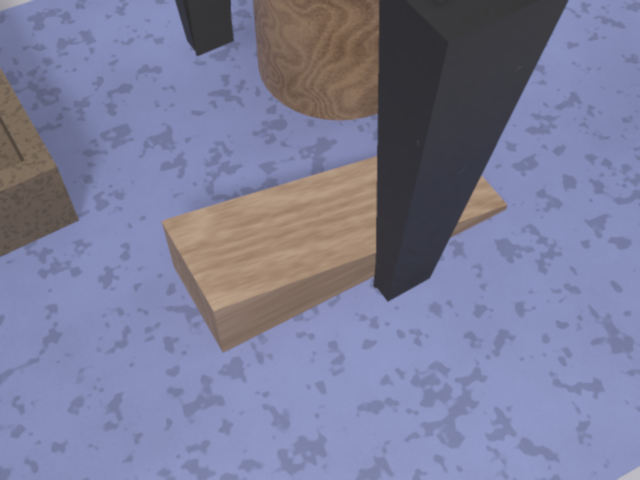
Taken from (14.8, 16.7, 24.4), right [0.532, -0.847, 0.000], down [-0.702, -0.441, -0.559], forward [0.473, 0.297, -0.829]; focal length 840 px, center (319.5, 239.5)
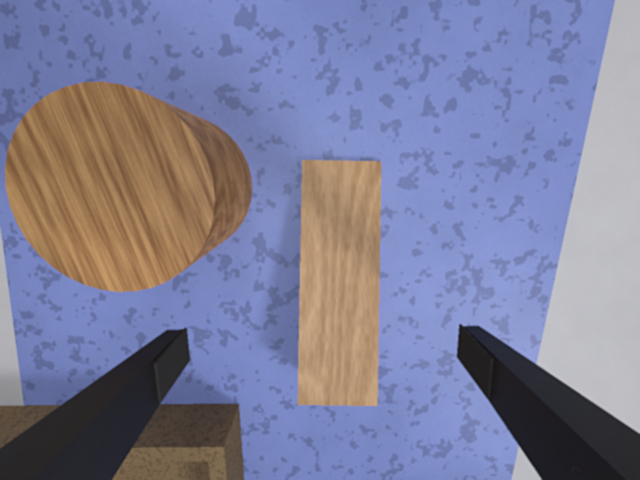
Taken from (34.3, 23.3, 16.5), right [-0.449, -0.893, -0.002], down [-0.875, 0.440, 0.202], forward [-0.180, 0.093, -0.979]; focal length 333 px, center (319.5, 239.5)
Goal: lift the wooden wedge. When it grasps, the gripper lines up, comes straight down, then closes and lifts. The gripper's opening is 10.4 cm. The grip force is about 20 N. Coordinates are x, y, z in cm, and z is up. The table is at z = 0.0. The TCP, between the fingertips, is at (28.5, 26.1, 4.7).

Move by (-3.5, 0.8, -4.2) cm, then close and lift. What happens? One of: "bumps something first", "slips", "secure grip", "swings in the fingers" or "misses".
secure grip
